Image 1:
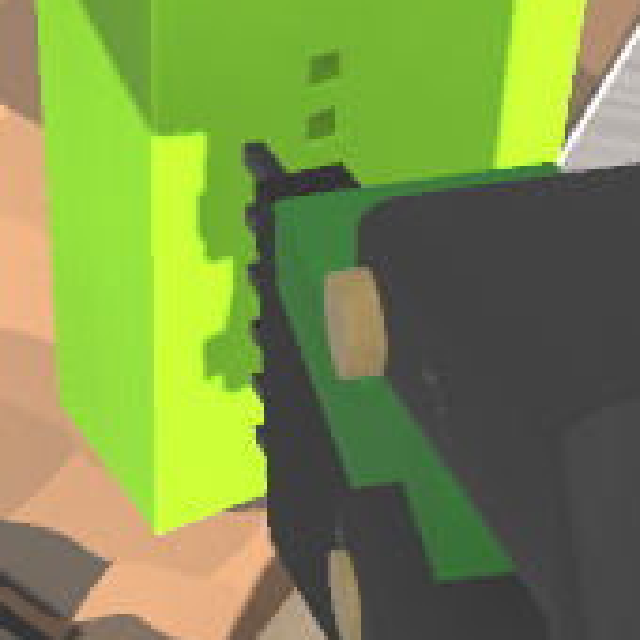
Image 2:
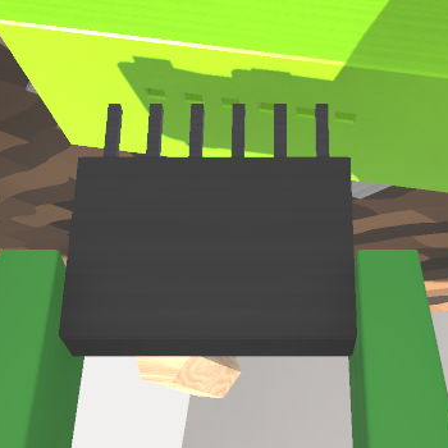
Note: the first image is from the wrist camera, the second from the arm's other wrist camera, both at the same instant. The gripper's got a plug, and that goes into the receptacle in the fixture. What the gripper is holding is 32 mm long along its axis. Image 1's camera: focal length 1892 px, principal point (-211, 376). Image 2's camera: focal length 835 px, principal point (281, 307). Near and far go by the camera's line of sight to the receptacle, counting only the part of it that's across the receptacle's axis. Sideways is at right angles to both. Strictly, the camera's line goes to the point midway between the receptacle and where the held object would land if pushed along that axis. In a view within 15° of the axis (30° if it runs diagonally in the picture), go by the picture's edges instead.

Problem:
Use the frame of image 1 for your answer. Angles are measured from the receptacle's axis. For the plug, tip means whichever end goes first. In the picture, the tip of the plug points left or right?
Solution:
right

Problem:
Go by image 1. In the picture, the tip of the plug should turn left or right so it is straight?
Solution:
left

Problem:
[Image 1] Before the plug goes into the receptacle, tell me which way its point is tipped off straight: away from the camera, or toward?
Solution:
Away
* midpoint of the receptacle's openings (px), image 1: (318, 207)
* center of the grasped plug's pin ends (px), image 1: (258, 298)
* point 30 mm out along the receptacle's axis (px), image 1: (566, 445)
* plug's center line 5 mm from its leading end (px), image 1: (281, 331)
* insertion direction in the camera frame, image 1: [-0.34, -0.59, 0.73]
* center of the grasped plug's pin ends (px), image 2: (218, 107)
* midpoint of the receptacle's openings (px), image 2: (249, 105)
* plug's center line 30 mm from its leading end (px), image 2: (210, 334)
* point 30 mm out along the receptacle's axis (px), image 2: (214, 324)
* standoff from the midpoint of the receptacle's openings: 4.3 mm
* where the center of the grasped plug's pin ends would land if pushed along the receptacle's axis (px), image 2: (223, 75)
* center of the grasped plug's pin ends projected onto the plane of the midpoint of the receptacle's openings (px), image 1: (229, 267)
